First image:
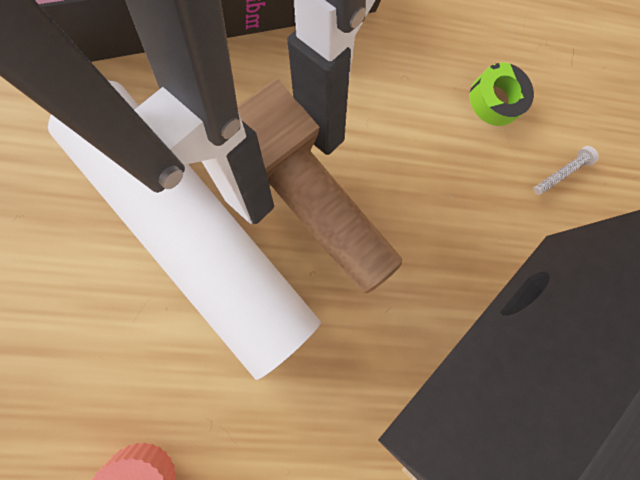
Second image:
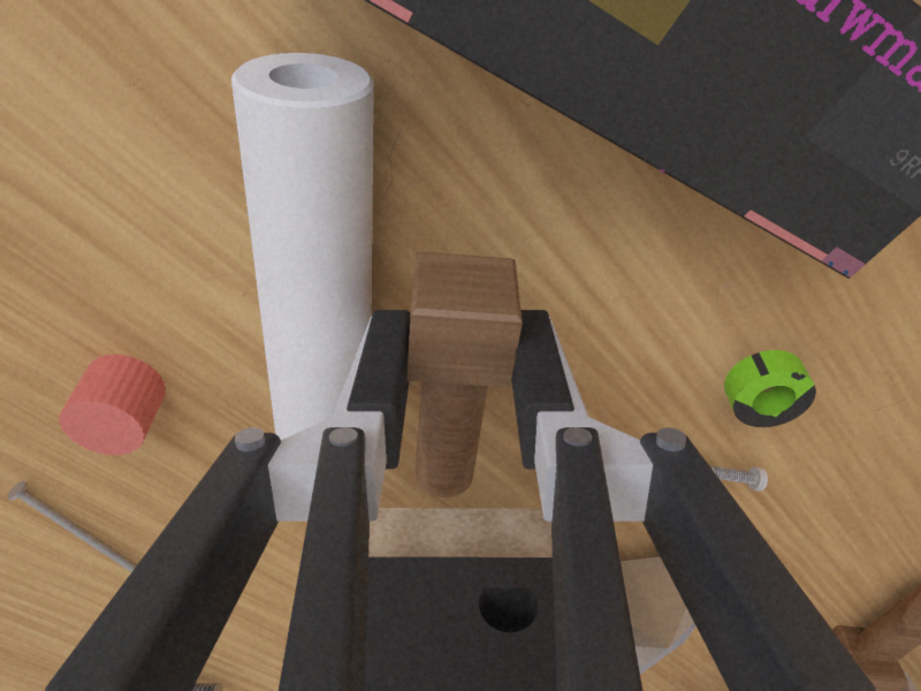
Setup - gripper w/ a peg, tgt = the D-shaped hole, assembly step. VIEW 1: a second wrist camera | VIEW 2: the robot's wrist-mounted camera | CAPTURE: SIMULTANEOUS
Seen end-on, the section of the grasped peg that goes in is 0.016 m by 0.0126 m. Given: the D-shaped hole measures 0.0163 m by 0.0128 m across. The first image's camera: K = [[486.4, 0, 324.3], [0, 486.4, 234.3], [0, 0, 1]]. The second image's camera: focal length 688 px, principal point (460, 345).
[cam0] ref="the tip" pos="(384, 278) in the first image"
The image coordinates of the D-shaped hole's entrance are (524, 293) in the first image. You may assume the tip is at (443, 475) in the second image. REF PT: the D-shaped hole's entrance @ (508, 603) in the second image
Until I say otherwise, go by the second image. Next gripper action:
Tilt the peg's tail end 5.1° left, pivoting on its tip. Shift the peg 18.8 mm right and 22.1 mm closer to the camera. Then guide it straight in.
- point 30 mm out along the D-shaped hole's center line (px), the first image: (444, 213)
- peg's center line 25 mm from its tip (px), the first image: (330, 215)
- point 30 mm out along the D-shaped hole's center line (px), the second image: (514, 541)
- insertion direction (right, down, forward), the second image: [0.00, 0.76, 0.66]
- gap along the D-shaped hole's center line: 26.6 mm
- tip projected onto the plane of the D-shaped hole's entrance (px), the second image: (444, 531)
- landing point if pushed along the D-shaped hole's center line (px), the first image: (446, 340)
